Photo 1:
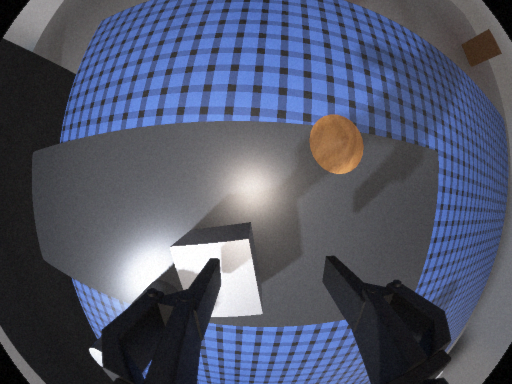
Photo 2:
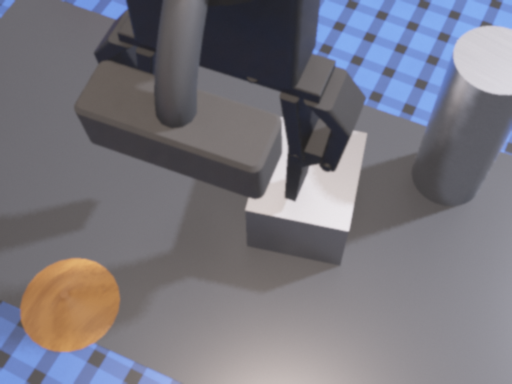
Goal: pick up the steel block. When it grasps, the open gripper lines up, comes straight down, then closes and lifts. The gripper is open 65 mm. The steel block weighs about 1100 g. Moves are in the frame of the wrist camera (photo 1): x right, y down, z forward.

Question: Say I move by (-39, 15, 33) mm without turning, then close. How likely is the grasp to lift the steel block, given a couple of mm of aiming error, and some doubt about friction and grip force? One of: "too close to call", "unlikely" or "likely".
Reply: too close to call
